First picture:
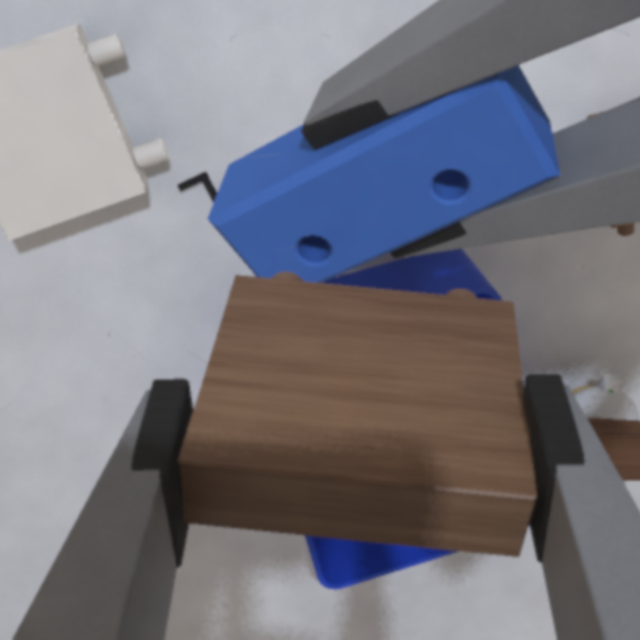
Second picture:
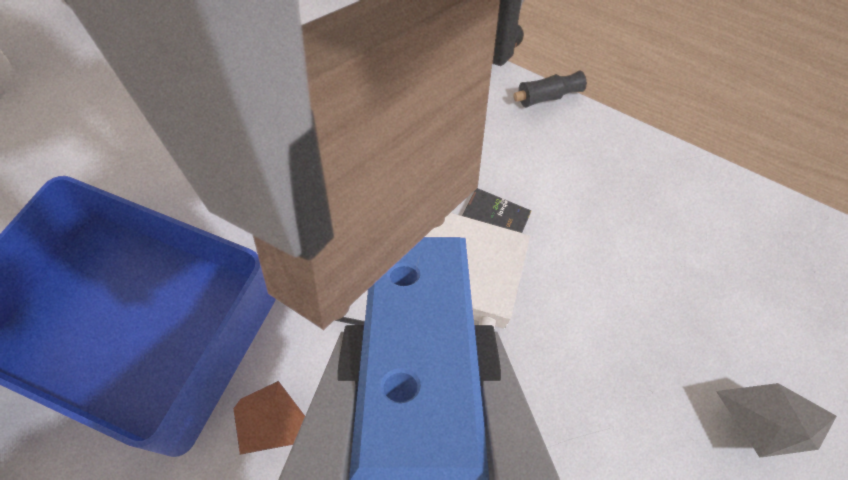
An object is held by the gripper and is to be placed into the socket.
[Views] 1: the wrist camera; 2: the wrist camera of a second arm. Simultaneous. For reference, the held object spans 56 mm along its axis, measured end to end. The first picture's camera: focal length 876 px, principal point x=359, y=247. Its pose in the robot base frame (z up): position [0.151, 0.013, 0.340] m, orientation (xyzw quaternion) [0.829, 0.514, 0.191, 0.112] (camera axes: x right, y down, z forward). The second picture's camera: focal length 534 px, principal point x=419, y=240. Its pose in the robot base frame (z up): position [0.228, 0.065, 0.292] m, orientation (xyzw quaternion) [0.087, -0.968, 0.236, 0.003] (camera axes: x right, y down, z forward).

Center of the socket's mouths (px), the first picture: x=379, y=220
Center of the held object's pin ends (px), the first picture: x=373, y=292
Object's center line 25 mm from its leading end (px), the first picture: x=365, y=375
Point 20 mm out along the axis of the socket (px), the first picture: x=373, y=275
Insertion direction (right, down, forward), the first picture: [0.08, -0.59, 0.80]
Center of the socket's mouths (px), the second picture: x=402, y=324
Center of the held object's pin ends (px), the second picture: x=385, y=260
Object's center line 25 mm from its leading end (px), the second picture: x=382, y=173
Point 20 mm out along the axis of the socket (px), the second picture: x=400, y=268
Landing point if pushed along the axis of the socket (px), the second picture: x=388, y=317
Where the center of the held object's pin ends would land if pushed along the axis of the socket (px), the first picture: x=379, y=235
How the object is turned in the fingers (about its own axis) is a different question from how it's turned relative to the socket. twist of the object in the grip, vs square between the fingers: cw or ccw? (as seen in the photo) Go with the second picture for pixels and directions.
cw
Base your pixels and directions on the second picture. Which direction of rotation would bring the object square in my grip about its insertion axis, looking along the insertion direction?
Counterclockwise
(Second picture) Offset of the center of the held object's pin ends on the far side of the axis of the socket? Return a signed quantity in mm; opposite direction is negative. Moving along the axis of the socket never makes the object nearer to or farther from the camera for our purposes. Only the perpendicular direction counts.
2.4
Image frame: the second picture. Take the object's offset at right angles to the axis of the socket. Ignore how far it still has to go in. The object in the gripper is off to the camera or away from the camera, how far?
Away from the camera, 2.4 mm.
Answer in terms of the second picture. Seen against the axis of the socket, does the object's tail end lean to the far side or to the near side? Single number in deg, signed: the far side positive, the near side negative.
-2
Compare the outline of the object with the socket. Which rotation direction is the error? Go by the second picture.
Clockwise
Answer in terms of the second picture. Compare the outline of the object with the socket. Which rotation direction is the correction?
Counterclockwise
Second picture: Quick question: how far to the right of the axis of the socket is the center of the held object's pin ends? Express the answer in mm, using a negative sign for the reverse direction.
-3.4
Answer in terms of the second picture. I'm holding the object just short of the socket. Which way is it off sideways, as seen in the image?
Left.
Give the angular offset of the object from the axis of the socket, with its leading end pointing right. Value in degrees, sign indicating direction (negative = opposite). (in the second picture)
-1
